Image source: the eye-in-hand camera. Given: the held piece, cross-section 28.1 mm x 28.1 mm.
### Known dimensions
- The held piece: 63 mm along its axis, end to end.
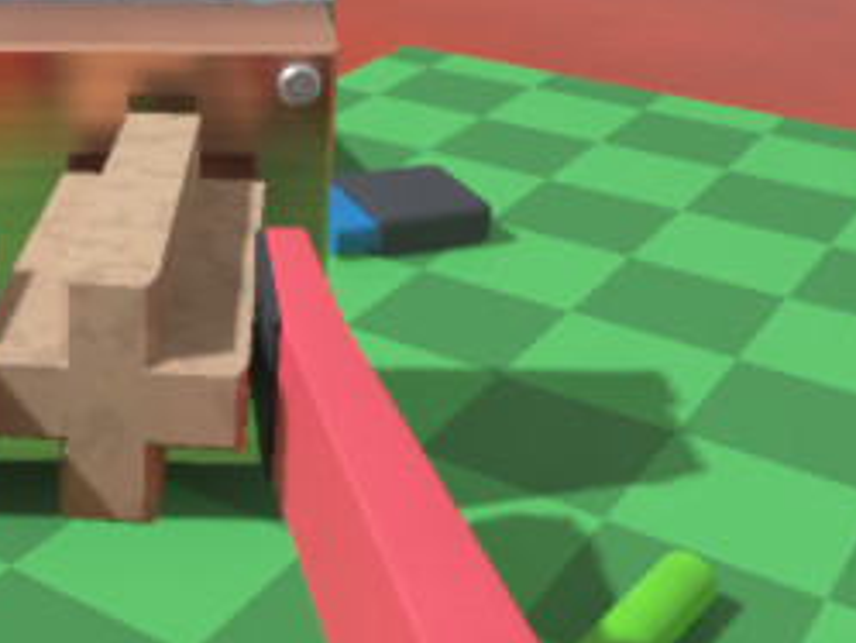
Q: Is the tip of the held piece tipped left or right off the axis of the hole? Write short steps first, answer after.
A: Tip at (163, 208)
50 mm back along its center line: (122, 351)
If it were straight, that would be at (158, 383)
The difference has a component of 37.5 px left
At about 9.09 px/mm, that's 37.5 / 9.09 = 4.1 mm
Its tail end leans asin(4.1 / 50) = 5° that way, so its tip points right
=> Right
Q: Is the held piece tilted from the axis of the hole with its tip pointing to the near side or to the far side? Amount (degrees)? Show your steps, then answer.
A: Tip at (163, 208)
50 mm back along its center line: (122, 351)
If it were straight, that would be at (158, 383)
The difference has a component of 29.3 px to the near side
At about 8.0 px/mm, that's 29.3 / 8.0 = 3.7 mm
Its tail end leans asin(3.7 / 50) = 4° that way, so its tip points to the far side
=> 4° to the far side
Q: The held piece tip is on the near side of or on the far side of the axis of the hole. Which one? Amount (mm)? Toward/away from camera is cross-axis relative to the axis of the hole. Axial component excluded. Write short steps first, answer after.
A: Tip at (163, 208), hole at (162, 184)
Gap along the axis ≈ 11.6 mm
Pushed straight in, it lands at (164, 178)
Its miss has a component of 6.4 px to the near side
Scale that way ≈ 6.25 px/mm
Offset = 6.4 / 6.25 = 1.0 mm
=> 1.0 mm to the near side
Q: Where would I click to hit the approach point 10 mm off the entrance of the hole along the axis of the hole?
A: (161, 210)
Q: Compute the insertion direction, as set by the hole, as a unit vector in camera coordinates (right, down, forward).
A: [0.04, -0.39, 0.92]
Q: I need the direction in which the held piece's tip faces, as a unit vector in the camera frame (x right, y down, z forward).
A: [0.12, -0.32, 0.94]
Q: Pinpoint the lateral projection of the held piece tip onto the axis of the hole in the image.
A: (161, 215)
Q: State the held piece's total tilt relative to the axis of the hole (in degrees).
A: 6
